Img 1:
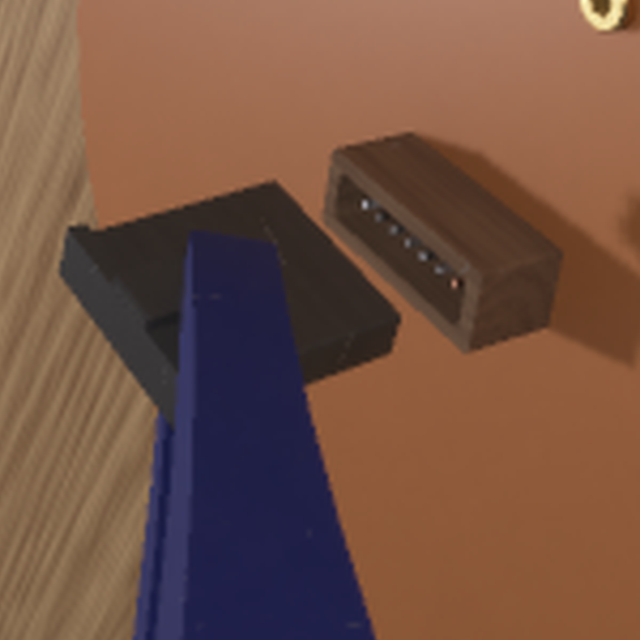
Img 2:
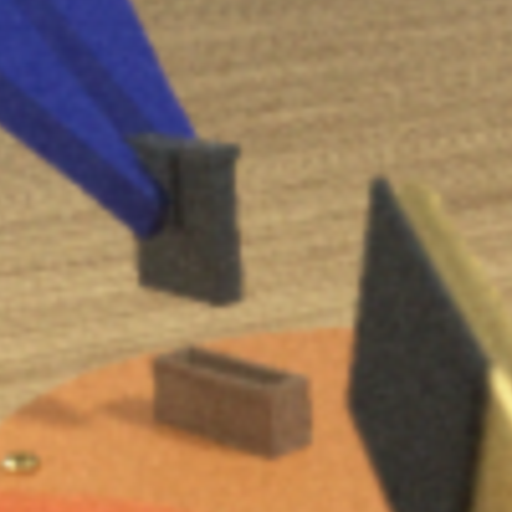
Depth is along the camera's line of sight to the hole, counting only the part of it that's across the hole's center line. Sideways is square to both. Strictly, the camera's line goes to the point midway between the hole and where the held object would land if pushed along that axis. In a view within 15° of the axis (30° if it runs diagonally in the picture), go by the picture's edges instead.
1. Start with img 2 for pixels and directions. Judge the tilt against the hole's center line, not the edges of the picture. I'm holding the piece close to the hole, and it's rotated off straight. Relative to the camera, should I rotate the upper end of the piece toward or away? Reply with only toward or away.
toward

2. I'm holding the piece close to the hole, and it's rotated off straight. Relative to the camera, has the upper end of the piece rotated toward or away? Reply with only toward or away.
away

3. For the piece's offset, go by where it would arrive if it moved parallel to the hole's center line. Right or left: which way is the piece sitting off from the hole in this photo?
left

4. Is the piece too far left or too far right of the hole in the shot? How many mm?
Left, 5 mm

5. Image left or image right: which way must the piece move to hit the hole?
Image right
